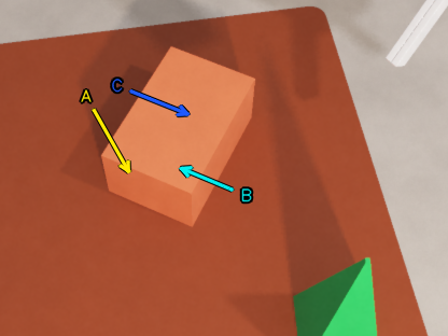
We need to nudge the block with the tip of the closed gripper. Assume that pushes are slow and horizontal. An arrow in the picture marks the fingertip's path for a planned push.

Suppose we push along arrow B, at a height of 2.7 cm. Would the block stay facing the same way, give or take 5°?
No

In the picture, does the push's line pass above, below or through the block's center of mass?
Below it

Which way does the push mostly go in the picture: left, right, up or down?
left

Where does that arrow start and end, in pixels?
From (231, 189) to (181, 168)
